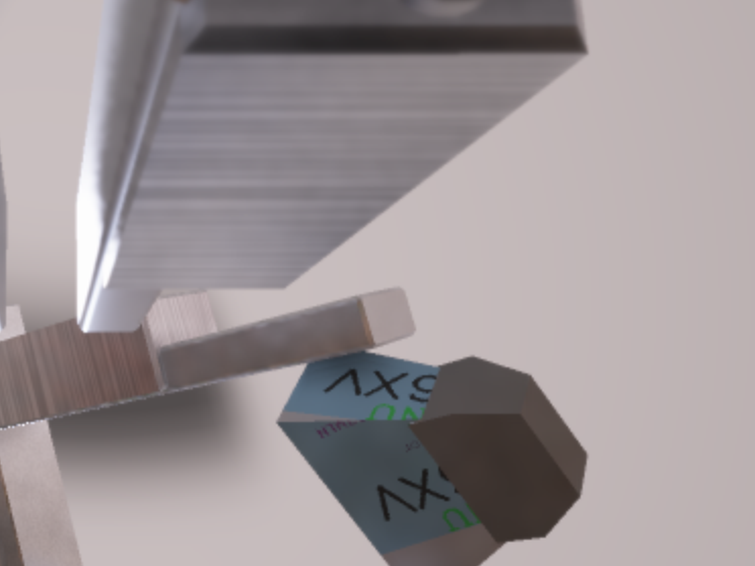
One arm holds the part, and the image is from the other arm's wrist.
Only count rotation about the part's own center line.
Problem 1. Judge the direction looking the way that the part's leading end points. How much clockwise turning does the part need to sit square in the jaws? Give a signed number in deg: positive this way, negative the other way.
-28.6
